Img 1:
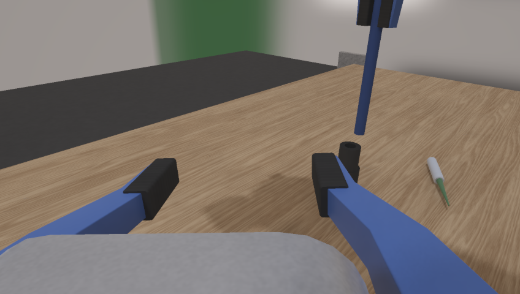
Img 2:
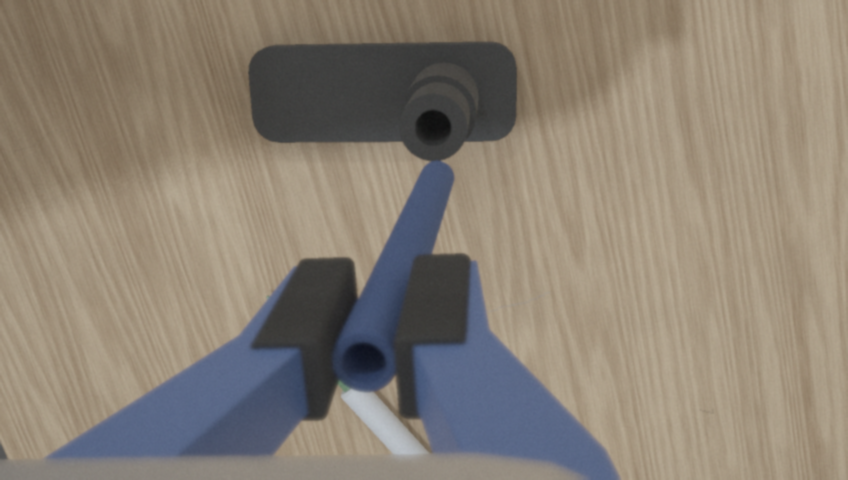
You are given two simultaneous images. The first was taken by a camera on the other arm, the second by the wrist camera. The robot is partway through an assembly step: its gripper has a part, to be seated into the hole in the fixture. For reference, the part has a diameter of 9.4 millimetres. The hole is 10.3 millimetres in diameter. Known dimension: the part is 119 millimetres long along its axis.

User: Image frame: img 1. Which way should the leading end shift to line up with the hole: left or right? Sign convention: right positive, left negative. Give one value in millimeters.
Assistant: -5.8

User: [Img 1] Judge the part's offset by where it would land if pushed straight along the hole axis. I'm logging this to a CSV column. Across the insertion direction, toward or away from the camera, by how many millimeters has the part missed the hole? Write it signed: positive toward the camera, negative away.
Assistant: -10.5

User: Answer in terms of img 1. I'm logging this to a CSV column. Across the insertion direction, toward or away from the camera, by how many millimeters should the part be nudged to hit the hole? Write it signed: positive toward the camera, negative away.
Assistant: 10.5

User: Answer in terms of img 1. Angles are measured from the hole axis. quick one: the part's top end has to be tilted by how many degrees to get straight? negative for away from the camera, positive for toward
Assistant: -2°
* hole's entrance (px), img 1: [350, 145]
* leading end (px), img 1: [359, 133]
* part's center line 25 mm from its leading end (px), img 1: [363, 107]
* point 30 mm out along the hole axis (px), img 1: [355, 114]
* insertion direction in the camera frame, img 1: [-0.02, 0.90, 0.44]
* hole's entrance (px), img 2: [433, 128]
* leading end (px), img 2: [437, 177]
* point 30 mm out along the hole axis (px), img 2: [424, 151]
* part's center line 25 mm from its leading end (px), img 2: [428, 199]
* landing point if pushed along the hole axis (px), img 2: [439, 169]
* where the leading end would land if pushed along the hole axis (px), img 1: [357, 142]
